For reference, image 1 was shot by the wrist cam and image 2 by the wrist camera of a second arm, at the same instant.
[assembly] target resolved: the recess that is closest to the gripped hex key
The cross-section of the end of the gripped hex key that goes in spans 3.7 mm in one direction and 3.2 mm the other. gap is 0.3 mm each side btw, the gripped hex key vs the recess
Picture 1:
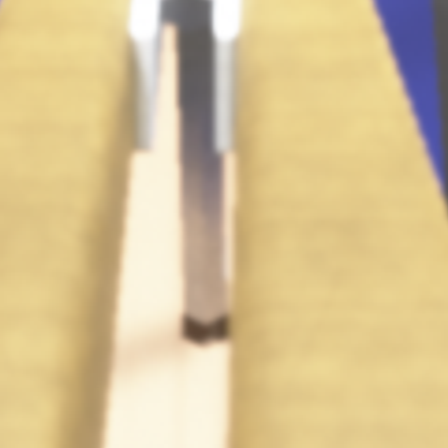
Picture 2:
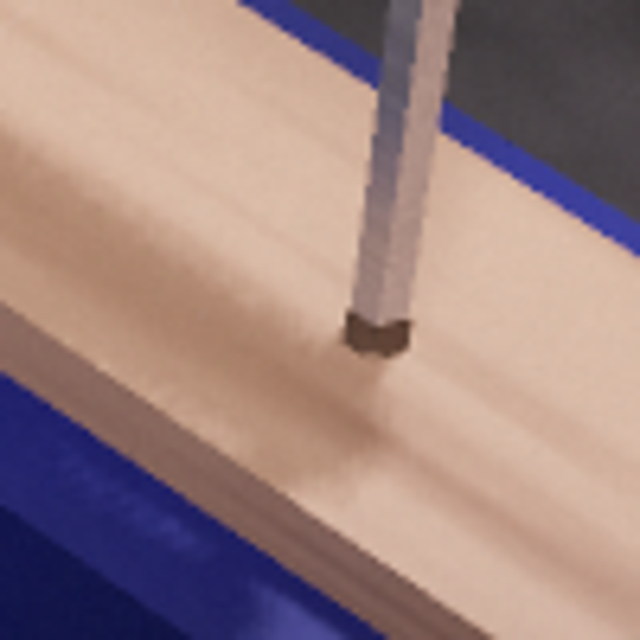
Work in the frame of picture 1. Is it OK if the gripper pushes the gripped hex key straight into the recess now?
Yes. It's lined up and straight, so guide it straight in.

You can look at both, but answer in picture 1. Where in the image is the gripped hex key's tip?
x=205, y=304

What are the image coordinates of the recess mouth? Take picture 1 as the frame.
x=205, y=326

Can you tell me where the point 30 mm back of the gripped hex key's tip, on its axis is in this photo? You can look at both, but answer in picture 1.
x=199, y=27

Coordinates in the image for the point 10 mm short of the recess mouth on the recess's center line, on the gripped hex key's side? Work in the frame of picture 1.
x=203, y=242

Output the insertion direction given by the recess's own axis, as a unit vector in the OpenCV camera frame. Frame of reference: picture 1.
[0.00, 0.72, 0.70]

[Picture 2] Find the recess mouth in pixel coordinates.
x=376, y=332

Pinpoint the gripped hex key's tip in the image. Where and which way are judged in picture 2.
x=381, y=302

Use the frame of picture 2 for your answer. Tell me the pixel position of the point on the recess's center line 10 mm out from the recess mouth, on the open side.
x=394, y=214

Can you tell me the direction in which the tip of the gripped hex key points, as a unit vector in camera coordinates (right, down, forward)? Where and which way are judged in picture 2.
[-0.06, 0.48, 0.87]

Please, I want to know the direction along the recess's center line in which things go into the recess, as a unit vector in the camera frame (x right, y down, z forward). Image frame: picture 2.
[-0.07, 0.48, 0.87]

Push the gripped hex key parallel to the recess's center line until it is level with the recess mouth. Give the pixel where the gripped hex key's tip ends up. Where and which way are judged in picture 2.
x=376, y=332

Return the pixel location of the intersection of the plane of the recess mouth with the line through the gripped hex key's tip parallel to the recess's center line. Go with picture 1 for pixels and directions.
x=206, y=325
